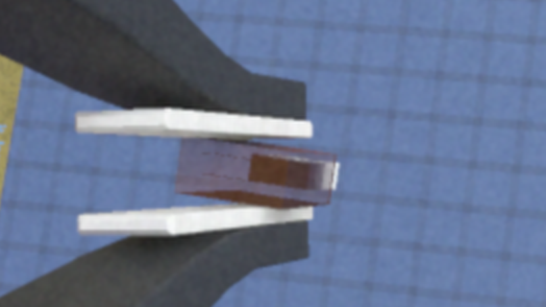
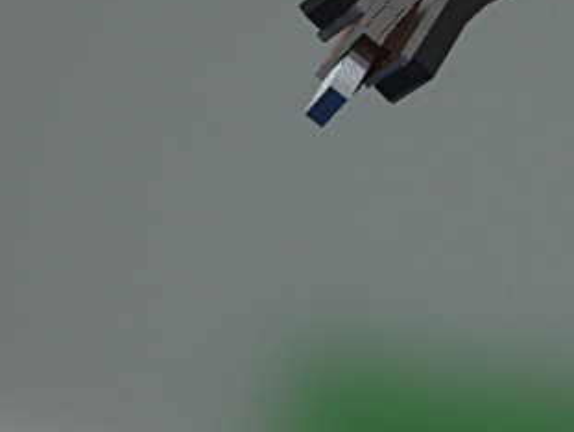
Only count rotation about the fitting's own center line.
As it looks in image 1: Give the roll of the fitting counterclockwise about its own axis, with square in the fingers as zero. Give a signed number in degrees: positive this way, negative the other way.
-9
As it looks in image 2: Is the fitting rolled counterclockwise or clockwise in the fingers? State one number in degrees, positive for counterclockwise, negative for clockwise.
9
